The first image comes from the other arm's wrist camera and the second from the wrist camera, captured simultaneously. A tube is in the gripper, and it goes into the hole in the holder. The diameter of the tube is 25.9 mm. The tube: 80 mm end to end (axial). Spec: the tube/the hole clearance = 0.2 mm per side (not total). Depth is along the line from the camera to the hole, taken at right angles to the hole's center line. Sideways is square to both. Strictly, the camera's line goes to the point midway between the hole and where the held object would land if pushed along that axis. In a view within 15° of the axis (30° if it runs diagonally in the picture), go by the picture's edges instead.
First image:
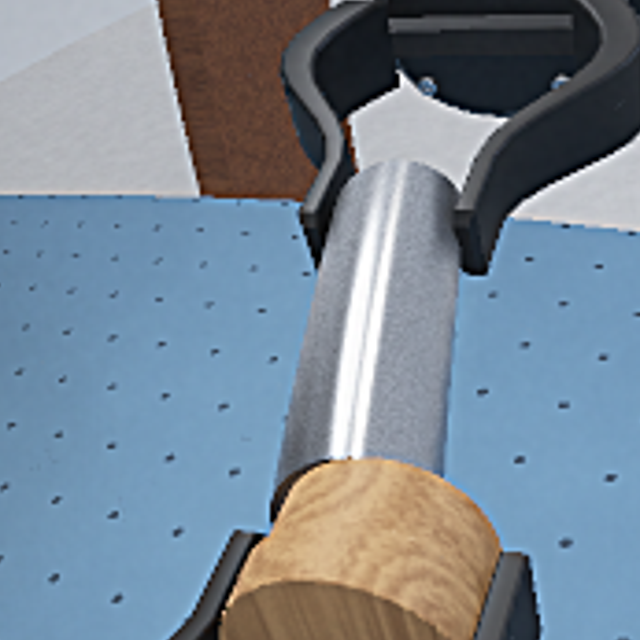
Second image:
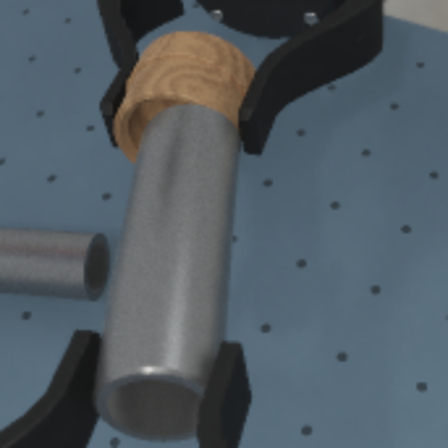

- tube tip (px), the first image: x=355, y=519
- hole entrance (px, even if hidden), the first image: x=392, y=542
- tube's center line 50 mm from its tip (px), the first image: x=384, y=307
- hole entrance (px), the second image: x=172, y=140
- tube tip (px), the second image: x=190, y=144
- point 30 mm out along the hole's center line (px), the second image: x=136, y=227
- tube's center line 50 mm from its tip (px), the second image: x=169, y=292
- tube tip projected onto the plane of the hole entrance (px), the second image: x=194, y=137
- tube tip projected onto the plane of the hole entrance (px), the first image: x=349, y=533

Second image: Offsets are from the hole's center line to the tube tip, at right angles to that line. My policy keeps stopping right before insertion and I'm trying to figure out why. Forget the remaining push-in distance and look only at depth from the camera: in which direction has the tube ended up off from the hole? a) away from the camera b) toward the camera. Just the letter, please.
b

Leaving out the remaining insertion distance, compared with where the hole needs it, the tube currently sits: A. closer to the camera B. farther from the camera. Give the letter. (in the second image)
A

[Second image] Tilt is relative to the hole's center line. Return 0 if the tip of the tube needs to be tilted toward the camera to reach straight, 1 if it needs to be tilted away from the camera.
0

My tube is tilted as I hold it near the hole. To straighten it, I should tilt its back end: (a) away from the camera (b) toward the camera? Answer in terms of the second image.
a

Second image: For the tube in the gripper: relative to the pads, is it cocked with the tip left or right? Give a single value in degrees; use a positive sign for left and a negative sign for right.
11

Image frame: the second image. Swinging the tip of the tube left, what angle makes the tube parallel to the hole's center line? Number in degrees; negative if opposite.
-8

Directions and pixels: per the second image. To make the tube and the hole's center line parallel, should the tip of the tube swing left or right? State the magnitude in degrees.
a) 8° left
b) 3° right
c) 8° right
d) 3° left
c
